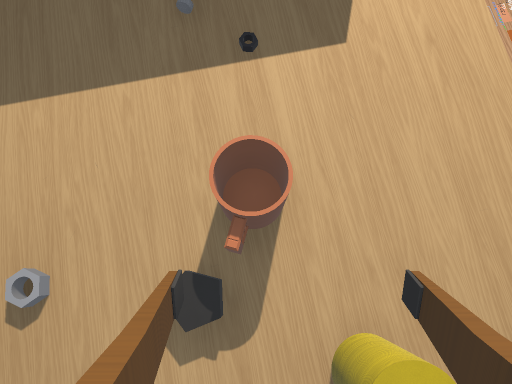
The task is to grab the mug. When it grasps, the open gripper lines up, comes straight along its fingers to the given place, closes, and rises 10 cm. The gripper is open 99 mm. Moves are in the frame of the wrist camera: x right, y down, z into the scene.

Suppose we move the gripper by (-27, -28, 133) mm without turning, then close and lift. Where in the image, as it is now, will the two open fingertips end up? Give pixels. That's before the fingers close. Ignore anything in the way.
(185, 207) and (302, 207)

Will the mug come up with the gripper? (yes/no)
yes

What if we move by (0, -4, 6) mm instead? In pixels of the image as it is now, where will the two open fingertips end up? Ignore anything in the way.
(185, 273) and (397, 273)

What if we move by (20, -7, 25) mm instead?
(231, 258) and (420, 258)

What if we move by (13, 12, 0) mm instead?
(212, 311) and (433, 311)

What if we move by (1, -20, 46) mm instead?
(201, 229) and (370, 229)
